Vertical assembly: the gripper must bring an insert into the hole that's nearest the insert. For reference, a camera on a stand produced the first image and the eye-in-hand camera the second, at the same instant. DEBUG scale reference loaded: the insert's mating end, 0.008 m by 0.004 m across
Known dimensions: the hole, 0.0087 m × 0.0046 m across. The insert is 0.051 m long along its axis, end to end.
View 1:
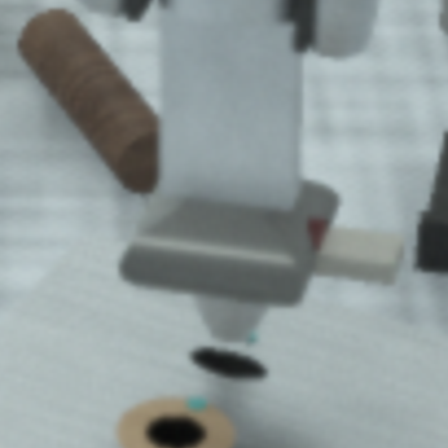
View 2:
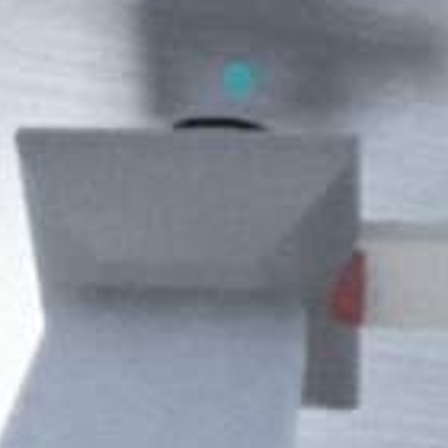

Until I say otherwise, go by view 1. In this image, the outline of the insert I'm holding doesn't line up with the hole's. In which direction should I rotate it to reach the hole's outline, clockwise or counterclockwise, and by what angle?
Clockwise, 10°.

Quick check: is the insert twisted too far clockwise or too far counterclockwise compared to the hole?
counterclockwise

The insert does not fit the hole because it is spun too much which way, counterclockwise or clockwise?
counterclockwise

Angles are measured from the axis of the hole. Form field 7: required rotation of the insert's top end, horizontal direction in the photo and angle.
Right, 3°

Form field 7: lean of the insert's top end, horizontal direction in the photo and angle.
Left, 3°

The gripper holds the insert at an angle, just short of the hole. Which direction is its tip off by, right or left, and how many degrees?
Right, 3 degrees
